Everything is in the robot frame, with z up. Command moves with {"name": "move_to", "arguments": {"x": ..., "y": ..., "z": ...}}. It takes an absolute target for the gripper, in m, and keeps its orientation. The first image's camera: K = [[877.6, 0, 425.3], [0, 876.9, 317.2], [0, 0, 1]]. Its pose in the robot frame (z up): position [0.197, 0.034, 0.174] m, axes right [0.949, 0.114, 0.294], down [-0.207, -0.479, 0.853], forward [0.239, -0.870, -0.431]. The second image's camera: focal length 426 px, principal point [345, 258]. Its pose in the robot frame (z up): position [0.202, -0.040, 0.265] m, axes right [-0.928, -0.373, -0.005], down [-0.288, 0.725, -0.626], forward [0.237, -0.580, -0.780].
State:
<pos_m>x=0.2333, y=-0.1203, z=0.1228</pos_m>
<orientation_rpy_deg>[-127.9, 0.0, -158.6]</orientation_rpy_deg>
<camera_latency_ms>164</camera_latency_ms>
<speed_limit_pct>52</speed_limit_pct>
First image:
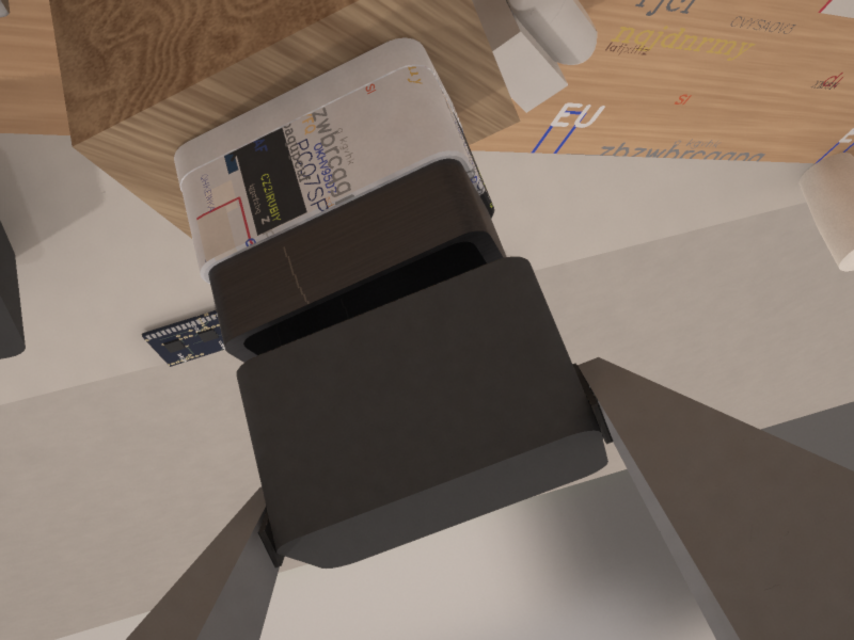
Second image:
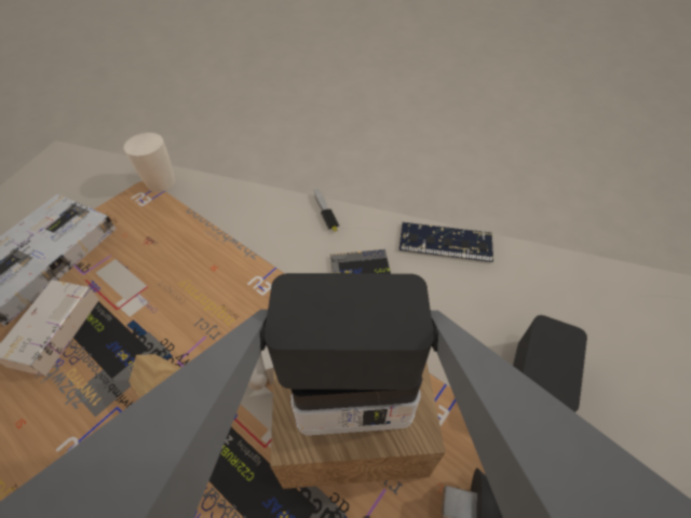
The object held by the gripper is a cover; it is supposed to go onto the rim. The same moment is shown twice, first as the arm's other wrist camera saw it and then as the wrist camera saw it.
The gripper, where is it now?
x=0.2333, y=-0.1203, z=0.1228
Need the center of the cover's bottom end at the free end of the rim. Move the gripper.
{"name": "move_to", "arguments": {"x": 0.2310, "y": -0.1213, "z": 0.1159}}
